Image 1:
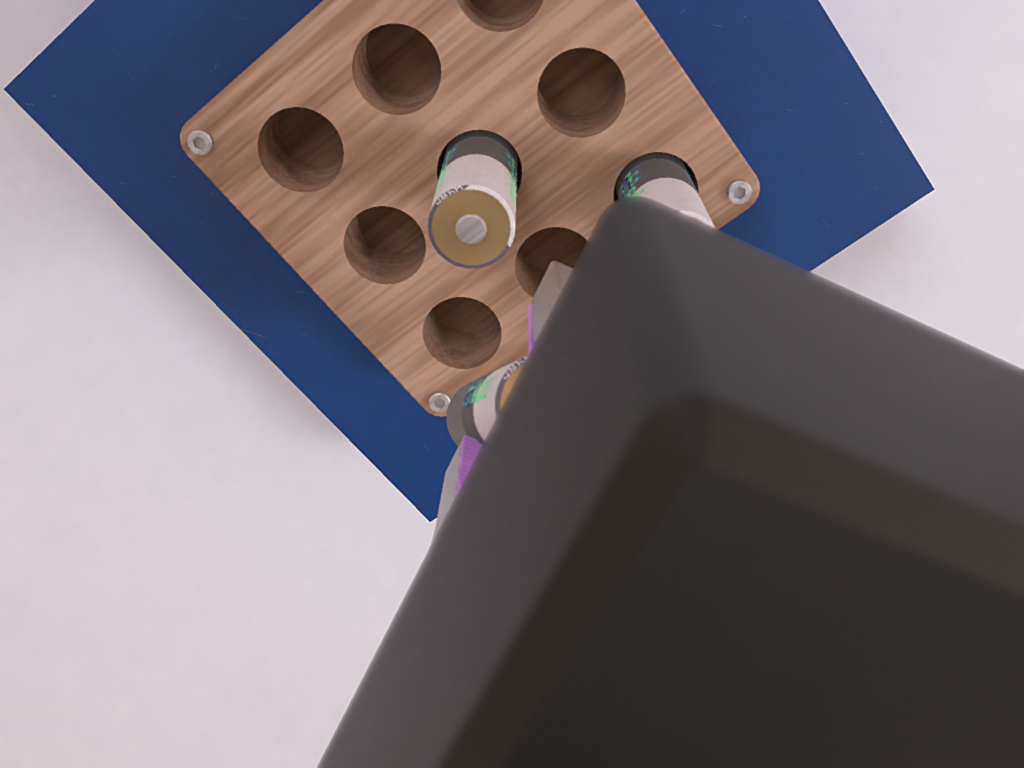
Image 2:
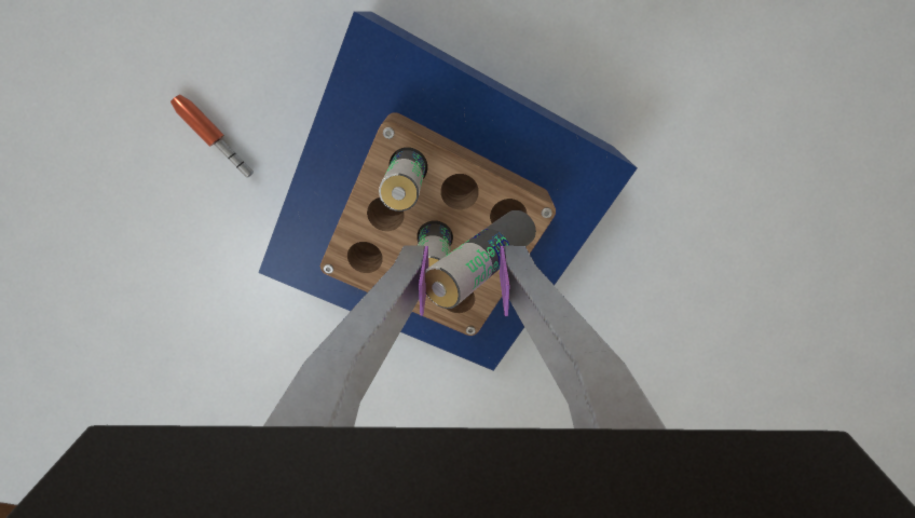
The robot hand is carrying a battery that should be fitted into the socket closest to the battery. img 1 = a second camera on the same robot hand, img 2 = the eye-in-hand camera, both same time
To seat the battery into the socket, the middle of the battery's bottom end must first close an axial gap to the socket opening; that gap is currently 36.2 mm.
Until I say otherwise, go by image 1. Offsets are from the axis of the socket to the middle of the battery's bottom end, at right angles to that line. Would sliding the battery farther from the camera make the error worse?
Yes

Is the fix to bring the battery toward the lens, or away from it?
Toward the lens, 4.4 mm.

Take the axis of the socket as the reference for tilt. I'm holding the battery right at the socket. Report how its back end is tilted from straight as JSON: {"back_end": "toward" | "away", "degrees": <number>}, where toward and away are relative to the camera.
{"back_end": "toward", "degrees": 32.5}

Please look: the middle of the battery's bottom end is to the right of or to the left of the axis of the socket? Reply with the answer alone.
right

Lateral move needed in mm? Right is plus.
-7.8 mm
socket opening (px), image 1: (462, 333)
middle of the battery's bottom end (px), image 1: (484, 418)
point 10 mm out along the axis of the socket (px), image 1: (459, 349)
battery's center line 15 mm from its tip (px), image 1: (496, 415)
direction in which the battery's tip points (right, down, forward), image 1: [-0.19, 0.07, 0.98]
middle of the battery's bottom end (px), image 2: (519, 227)
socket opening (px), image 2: (508, 216)
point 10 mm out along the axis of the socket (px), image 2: (510, 223)
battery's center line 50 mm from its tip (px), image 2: (461, 271)
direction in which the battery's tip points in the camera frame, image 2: [0.56, -0.41, 0.72]
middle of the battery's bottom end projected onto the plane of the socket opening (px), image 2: (512, 201)
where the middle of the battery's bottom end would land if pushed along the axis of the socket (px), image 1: (489, 351)

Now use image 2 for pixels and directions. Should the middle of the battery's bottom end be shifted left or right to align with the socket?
left

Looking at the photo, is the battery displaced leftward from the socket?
No
